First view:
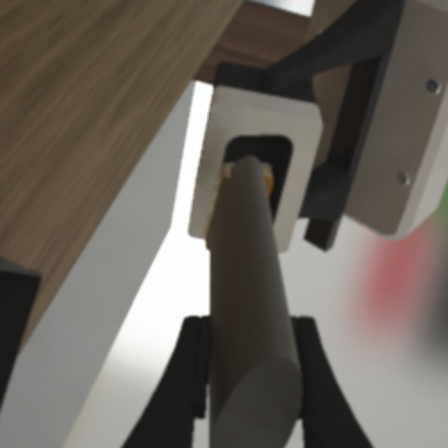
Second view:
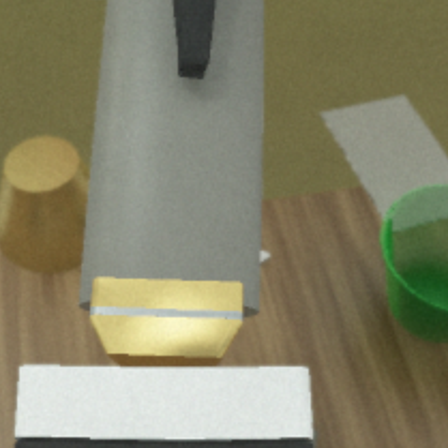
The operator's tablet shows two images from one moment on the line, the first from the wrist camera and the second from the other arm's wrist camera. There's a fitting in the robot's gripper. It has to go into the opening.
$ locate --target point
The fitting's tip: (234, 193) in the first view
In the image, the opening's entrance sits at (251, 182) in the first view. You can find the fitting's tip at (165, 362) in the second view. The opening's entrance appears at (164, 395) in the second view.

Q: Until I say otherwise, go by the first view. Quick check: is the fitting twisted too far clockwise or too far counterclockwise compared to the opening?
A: clockwise
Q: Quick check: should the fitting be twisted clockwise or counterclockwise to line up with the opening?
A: counterclockwise
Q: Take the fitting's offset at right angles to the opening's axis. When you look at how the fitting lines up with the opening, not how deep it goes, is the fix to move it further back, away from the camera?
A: Yes
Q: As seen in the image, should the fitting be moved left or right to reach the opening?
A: Right
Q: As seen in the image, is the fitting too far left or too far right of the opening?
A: Too far left
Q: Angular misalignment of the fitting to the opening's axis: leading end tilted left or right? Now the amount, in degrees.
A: left, 3 degrees
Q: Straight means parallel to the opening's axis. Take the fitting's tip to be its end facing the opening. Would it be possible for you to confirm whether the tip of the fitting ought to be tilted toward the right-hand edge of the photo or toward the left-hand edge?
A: It ought to be tilted toward the right-hand edge.
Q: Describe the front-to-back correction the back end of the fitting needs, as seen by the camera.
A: Leaning away from the camera
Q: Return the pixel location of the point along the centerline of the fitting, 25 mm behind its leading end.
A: (239, 252)
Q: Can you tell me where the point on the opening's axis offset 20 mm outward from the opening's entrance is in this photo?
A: (251, 228)
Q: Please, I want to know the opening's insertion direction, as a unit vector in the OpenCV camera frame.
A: [-0.01, -0.37, 0.93]
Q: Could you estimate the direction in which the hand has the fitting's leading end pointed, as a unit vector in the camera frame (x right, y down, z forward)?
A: [-0.08, -0.34, 0.94]
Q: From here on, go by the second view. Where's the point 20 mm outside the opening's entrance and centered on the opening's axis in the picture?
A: (165, 272)
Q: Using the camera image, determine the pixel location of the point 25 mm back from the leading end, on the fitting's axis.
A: (173, 218)
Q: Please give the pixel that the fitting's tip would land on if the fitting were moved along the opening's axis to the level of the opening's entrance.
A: (164, 402)
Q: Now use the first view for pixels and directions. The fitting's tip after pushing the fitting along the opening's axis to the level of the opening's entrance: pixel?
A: (235, 179)
